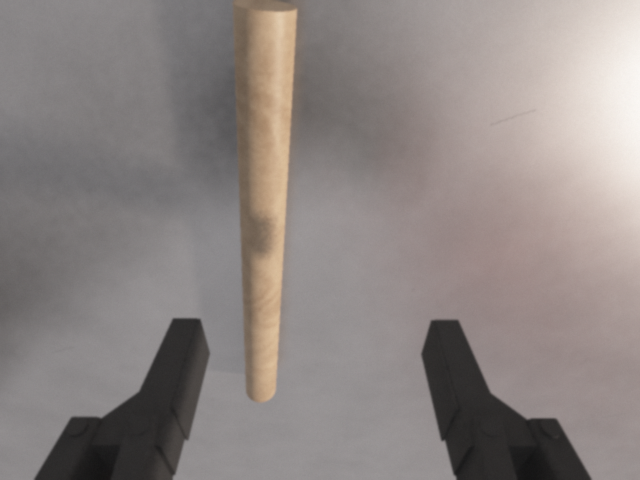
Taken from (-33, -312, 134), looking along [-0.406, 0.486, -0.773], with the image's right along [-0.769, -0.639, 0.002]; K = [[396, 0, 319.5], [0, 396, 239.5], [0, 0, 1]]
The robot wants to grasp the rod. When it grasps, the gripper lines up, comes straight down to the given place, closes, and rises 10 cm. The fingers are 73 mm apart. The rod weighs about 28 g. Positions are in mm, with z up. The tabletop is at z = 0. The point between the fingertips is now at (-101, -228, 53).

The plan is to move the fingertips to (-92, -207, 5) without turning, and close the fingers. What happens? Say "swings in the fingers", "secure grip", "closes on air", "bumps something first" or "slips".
secure grip

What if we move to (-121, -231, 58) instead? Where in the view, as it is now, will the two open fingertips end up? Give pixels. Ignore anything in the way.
(259, 367) and (475, 368)

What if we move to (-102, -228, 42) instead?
(213, 310) and (419, 311)
